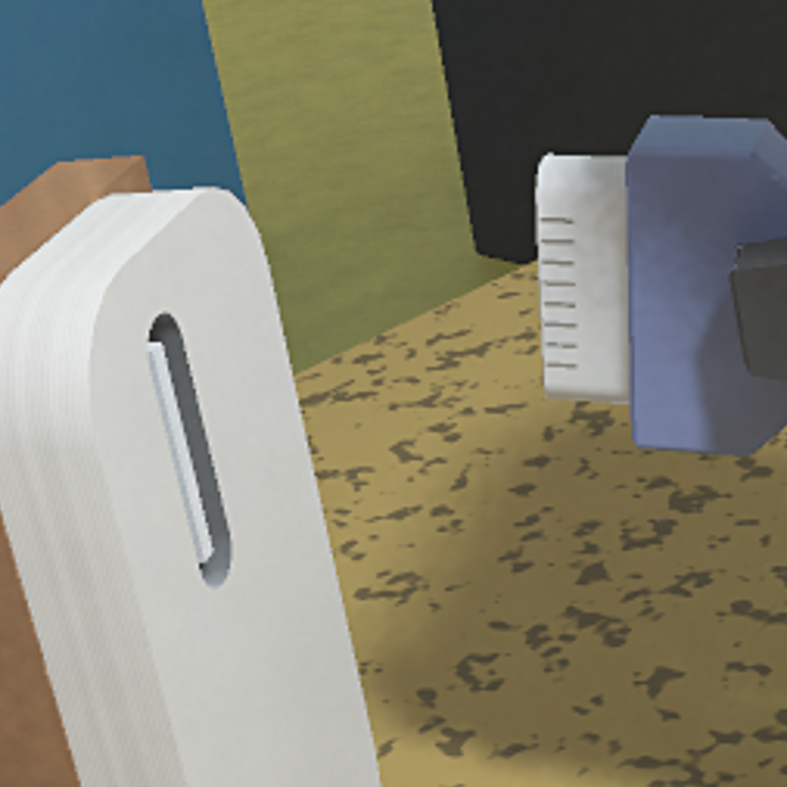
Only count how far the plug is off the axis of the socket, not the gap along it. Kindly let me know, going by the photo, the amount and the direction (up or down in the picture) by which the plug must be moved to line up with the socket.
Down, 15.8 mm
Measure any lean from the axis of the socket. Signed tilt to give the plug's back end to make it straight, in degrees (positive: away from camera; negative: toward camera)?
-3°
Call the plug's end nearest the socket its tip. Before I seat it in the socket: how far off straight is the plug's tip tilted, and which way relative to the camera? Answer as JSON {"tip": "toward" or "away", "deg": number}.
{"tip": "toward", "deg": 3}
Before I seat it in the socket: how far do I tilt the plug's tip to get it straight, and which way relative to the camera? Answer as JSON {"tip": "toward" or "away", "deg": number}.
{"tip": "away", "deg": 3}
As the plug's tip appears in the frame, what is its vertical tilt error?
Tip tilted up
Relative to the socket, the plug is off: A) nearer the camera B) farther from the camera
B
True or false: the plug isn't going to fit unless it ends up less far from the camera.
True
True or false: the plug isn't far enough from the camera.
False
